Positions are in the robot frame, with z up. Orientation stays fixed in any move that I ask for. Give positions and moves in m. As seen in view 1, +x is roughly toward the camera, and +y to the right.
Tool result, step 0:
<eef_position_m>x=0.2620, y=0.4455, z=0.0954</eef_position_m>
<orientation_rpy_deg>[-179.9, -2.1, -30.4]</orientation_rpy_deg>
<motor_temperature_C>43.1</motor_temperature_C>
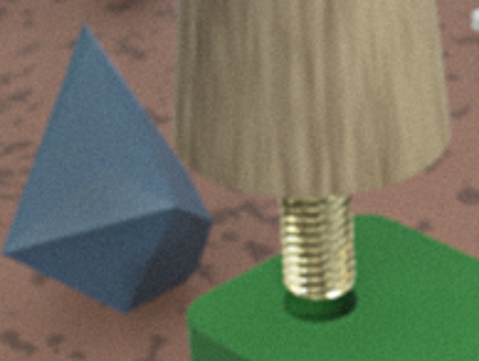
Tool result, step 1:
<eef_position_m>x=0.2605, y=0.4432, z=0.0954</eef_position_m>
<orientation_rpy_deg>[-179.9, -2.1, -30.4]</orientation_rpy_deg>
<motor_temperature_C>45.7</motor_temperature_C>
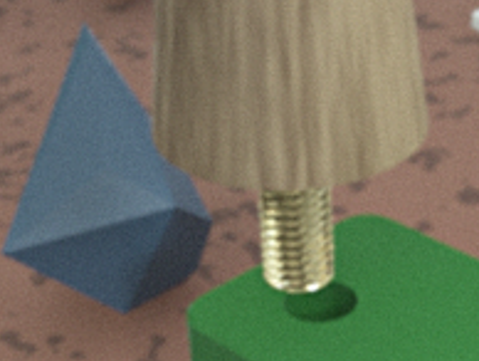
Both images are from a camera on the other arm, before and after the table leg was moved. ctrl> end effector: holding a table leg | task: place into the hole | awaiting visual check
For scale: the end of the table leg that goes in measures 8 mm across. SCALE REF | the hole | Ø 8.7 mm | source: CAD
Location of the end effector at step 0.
x=0.2620, y=0.4455, z=0.0954
